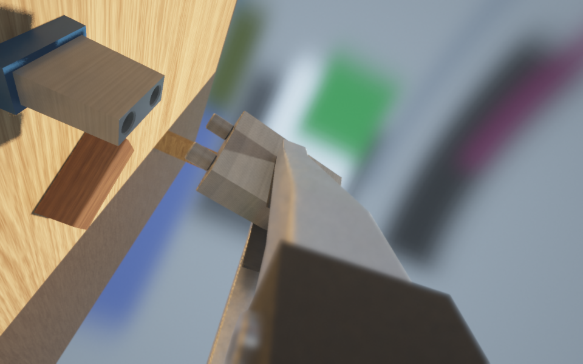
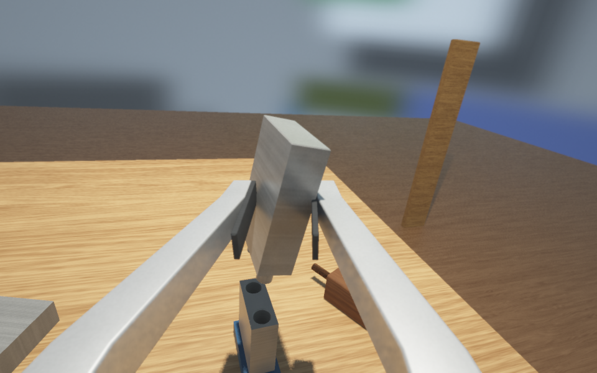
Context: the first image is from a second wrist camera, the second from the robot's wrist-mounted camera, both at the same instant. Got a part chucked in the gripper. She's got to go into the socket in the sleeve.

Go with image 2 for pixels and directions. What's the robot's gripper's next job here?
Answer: Tilt the part's tail end 10° left, pivoting on its leading end. Then push it straight in.
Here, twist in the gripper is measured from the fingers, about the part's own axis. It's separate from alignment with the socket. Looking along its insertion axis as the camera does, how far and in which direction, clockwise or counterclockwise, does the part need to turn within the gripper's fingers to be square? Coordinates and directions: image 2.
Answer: It needs to turn 22° clockwise in the fingers.
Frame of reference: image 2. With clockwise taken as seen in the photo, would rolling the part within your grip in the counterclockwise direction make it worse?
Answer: Yes
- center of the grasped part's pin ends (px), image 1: (200, 134)
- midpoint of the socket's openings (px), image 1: (143, 108)
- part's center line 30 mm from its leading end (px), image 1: (260, 171)
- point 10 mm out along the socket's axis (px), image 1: (167, 119)
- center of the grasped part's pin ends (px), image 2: (258, 264)
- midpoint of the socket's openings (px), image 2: (257, 300)
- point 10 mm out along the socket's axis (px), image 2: (258, 286)
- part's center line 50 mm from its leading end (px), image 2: (282, 173)
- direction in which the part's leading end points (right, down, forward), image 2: [-0.26, 0.89, 0.38]
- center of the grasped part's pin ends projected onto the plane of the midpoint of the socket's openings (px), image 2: (257, 300)
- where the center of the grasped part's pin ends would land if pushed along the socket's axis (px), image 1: (143, 107)
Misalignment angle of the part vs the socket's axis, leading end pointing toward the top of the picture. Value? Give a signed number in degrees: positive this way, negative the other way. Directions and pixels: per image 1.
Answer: 8
